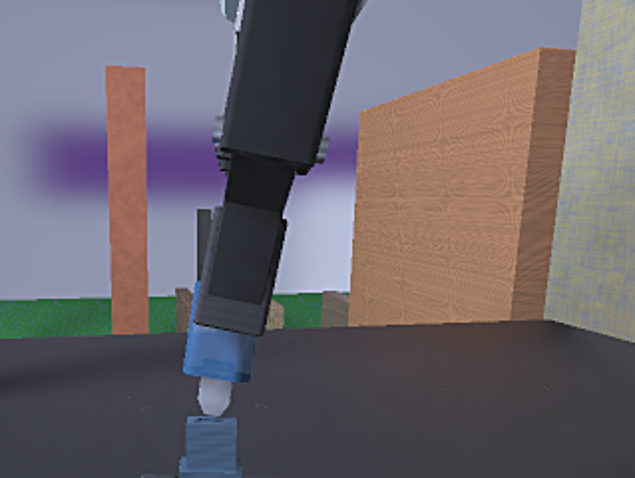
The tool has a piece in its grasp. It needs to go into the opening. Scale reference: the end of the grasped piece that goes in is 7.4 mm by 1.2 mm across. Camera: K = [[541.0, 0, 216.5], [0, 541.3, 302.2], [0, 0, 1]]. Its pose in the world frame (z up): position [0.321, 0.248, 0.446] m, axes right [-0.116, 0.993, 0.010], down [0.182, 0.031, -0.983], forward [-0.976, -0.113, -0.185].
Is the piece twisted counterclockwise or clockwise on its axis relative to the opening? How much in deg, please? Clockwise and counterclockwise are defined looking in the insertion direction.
Unclear from this view: somewhere between 31 deg clockwise and 2 deg clockwise. I'd look again from closer, or from another side.

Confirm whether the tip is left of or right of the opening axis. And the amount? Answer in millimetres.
0.0 mm

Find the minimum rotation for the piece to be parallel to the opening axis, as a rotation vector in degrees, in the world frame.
[6, 4, 0]

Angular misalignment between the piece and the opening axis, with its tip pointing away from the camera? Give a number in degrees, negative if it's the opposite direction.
-4

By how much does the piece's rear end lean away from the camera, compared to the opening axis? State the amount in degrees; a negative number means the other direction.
4

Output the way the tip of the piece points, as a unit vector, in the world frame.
[0.15, -0.11, -0.98]
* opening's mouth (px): [211, 420]
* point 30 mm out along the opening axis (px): [214, 291]
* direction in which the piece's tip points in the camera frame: [-0.14, 0.99, 0.05]
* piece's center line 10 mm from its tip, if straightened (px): [213, 372]
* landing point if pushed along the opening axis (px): [211, 420]
